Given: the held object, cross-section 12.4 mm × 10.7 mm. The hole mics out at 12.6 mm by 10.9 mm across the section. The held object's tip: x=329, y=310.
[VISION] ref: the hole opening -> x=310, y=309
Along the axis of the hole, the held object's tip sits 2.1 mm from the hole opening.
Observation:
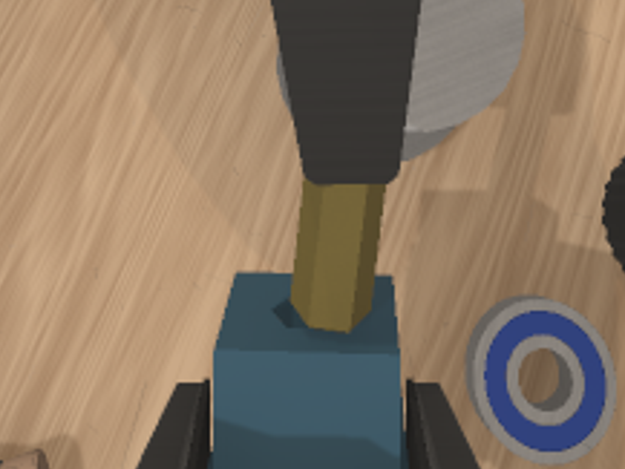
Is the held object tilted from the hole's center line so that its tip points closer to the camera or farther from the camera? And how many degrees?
Farther, 9 deg
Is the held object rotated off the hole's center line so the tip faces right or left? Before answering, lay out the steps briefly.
Tip at x=329, y=310
20 mm back along its center line: x=343, y=187
If it were straight, that would be at x=329, y=177
The difference has a component of 13.9 px right
At about 6.59 px/mm, that's 13.9 / 6.59 = 2.1 mm
Its tail end leans asin(2.1 / 20) = 6° that way, so its tip points left
Answer: Left
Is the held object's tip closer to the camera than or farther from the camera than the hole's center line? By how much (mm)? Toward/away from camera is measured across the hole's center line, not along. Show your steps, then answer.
Tip at x=329, y=310, hole at x=310, y=309
Gap along the axis ≈ 2.1 mm
Pushed straight in, it lands at x=329, y=324
Its miss has a component of 15.2 px closer to the camera
Scale that way ≈ 3.21 px/mm
Offset = 15.2 / 3.21 = 4.7 mm
Answer: Closer, 4.7 mm
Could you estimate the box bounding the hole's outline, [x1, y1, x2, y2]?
[272, 292, 348, 327]
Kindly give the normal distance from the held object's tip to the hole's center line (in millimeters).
5.6 mm
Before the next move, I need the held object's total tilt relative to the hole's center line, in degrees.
11 deg
